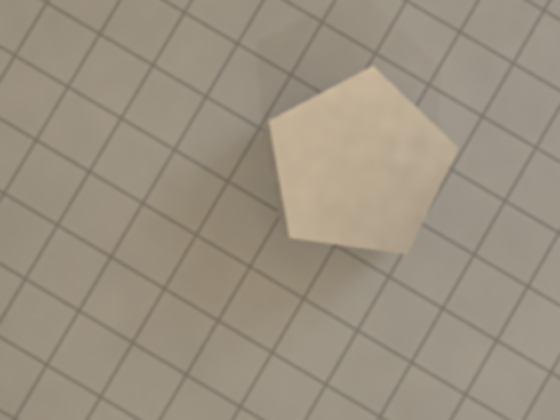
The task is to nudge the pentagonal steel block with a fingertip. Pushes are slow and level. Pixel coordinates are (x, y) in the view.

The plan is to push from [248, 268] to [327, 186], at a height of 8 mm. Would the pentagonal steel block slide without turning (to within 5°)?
Yes
